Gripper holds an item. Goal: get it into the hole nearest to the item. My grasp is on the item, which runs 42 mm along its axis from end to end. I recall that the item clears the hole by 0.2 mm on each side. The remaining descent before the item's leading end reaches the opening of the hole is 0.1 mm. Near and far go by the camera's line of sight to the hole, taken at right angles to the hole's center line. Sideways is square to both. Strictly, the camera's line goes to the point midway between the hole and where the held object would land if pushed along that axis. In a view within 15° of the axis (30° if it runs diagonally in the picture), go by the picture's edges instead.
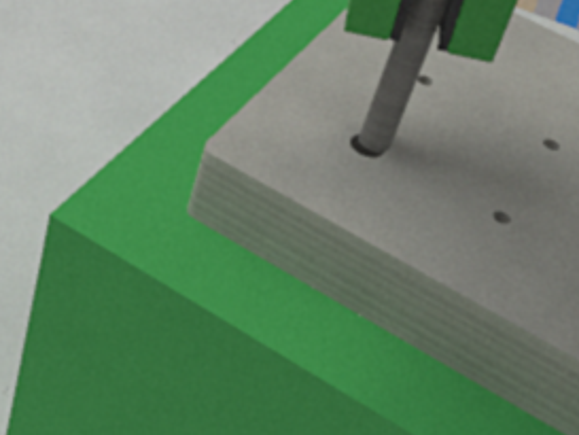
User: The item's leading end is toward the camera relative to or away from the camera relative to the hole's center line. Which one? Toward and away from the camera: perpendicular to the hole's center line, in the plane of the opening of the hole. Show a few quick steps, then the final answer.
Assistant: Tip at (374, 140), hole at (367, 145)
Gap along the axis ≈ 0.1 mm
Pushed straight in, it lands at (374, 141)
Its miss has a component of 6.9 px away from the camera
Scale that way ≈ 2.74 px/mm
Offset = 6.9 / 2.74 = 2.5 mm
So: Away
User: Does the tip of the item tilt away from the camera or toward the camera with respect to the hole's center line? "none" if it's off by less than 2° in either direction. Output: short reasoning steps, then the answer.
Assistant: If it were straight, the item would be seen about 53° from end-on
It's seen about 53° from end-on
Its top leans 53 - 53 = 0°
So: none
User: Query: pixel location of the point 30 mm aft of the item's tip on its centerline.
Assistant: (416, 33)
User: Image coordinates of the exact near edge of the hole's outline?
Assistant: (363, 156)
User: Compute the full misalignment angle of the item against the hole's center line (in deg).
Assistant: 0°
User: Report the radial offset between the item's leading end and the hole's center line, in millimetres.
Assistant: 2.7 mm
